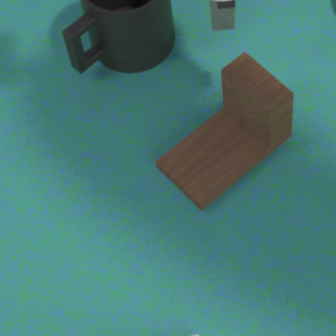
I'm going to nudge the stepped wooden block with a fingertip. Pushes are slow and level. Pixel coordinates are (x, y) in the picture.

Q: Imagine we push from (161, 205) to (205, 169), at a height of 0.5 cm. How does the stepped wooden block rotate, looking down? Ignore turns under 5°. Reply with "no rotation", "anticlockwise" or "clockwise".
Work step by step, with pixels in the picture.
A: In the picture, it goes mostly right.
The center of mass is at (243, 119). Projected to the push's height, it's at (244, 132).
The push's line passes through the center of mass.
Pushing right, through the center of mass, slides it with almost no turn.
Answer: no rotation
